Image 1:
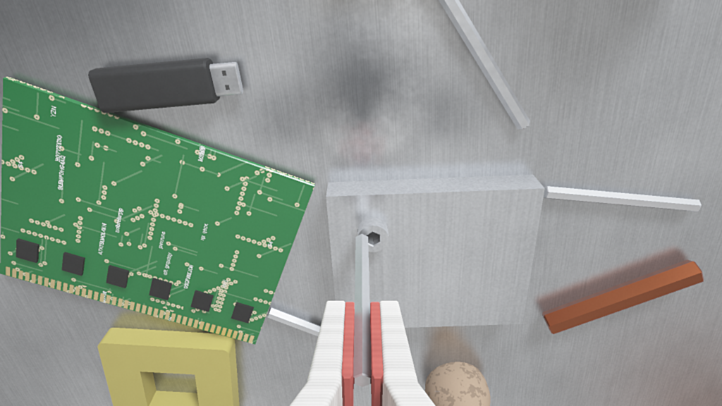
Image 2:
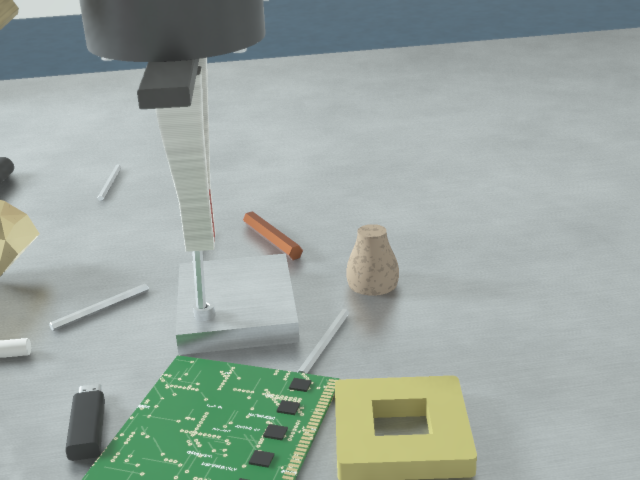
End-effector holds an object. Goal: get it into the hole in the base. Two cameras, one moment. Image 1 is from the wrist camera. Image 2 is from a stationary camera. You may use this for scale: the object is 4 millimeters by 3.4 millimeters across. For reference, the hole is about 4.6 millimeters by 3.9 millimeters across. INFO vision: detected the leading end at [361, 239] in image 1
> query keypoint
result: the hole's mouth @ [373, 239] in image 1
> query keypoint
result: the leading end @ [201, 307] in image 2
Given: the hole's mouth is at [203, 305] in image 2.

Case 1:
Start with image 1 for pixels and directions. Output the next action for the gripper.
Swing the object's rear end 3° toward the camera, pivoting on its leading end. Turn it 2° counterclockwise, as seen from its rear end. Shift the object 3 mm right and 1 mm away from the camera. Then push it straight in.
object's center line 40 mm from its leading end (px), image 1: [362, 350]
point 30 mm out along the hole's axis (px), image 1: [375, 309]
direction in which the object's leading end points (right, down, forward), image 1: [0.00, -0.51, 0.86]
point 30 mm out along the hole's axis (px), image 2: [195, 240]
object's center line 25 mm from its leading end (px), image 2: [197, 252]
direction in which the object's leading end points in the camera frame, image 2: [-0.01, 0.89, 0.45]
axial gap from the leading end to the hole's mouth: 1 mm
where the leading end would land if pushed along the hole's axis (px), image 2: [201, 309]
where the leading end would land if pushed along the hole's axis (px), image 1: [361, 236]
